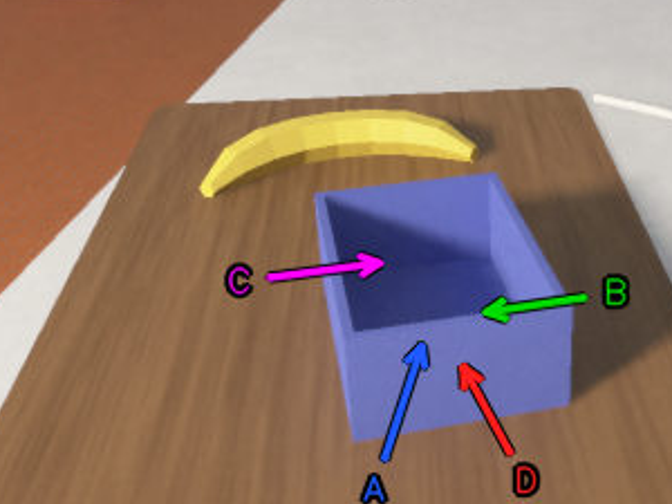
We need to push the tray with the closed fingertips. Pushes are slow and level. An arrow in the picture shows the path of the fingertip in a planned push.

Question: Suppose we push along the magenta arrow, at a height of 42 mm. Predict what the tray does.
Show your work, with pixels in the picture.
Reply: The push goes from (270, 277) to (379, 263).
In the picture, it goes mostly right.
The center of mass is at (433, 302). Projected to the push's height, it's at (431, 253).
The push's line passes through the center of mass.
Pushing right, through the center of mass, slides it with almost no turn.
Answer: It slides along with almost no turn.
